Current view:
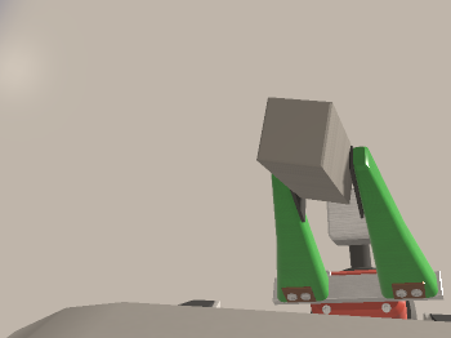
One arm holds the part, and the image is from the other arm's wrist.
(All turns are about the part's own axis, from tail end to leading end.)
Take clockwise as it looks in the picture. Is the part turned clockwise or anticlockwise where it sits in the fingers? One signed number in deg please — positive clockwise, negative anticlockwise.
12.0
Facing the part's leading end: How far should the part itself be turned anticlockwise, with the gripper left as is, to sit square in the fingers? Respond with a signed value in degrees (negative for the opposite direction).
12.0
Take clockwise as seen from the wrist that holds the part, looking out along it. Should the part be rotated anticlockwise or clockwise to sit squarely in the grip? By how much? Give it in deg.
clockwise, 12.0°
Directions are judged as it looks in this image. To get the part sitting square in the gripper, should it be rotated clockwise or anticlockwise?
anticlockwise
